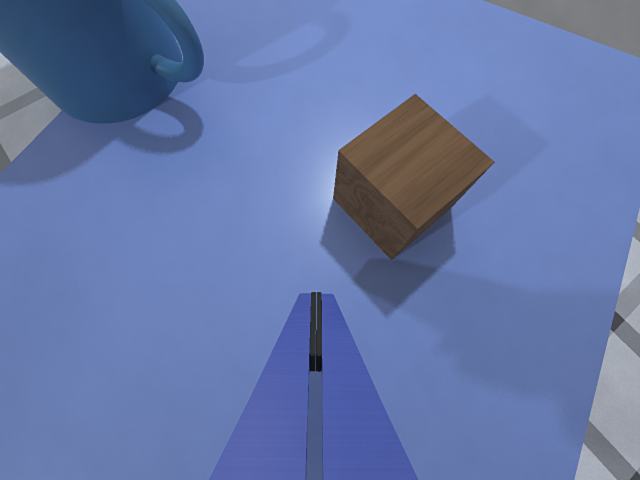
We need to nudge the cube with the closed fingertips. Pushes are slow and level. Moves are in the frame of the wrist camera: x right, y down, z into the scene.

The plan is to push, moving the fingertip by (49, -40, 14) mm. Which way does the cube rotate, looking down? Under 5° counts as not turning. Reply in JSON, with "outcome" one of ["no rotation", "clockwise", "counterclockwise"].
{"outcome": "counterclockwise"}

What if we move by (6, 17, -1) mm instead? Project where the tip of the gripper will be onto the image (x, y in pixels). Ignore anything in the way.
(331, 341)

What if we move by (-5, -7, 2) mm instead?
(304, 282)
